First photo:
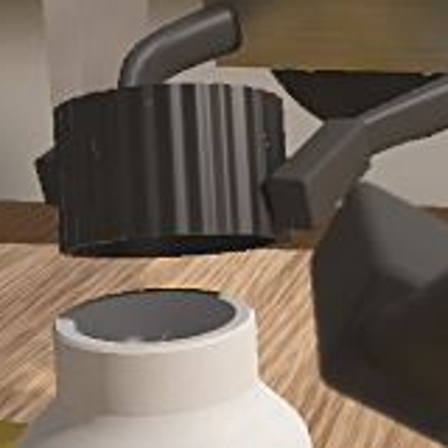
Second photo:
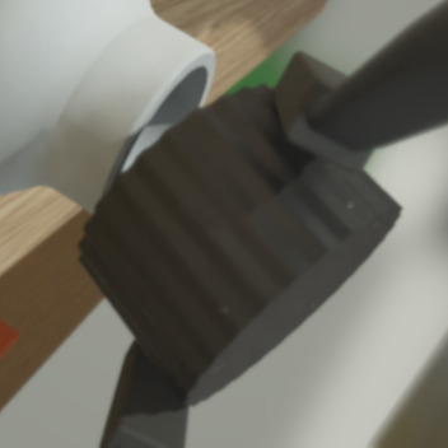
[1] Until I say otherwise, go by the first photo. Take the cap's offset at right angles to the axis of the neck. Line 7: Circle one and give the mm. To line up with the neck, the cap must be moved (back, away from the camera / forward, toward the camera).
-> Forward, toward the camera, 10.1 mm

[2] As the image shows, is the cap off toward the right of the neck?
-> Yes

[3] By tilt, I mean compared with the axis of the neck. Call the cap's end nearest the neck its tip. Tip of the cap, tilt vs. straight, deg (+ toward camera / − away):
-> 20°
